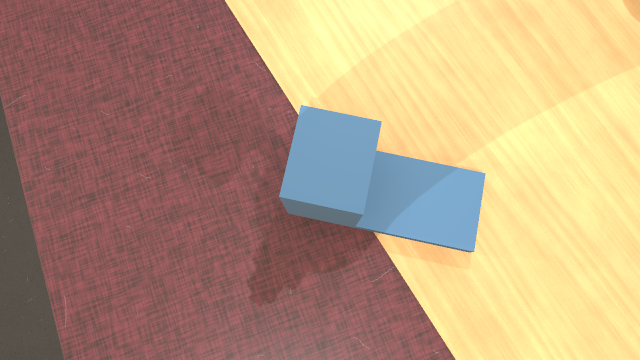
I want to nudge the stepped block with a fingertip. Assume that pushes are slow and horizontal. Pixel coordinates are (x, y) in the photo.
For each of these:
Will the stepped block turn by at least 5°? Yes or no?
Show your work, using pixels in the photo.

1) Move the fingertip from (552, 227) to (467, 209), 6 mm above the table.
Center of mass: (349, 178)
The line of the push goes through the center of mass.
That leaves almost no lever to turn it.
Answer: No
